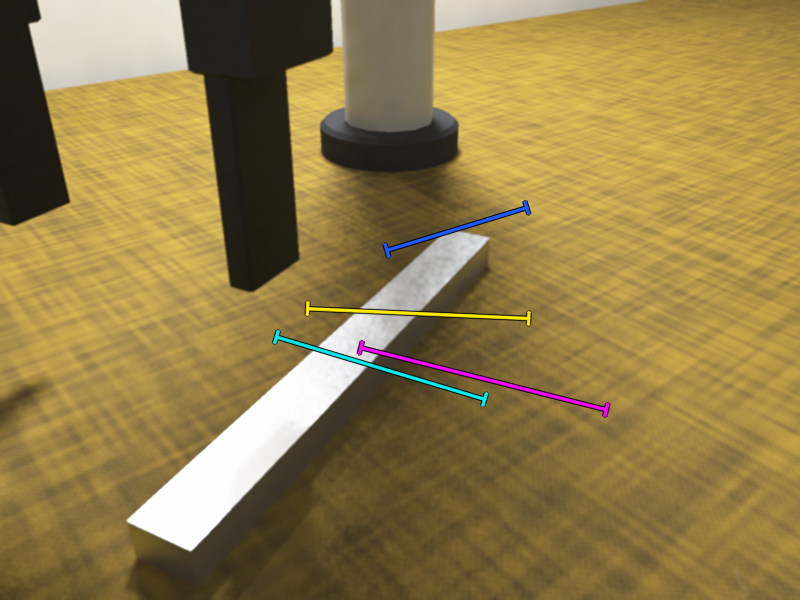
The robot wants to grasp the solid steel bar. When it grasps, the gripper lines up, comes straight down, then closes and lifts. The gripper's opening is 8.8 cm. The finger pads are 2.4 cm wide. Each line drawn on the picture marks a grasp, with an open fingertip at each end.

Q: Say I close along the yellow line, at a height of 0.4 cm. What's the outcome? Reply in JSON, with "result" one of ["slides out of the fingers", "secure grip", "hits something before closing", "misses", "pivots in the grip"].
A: {"result": "secure grip"}
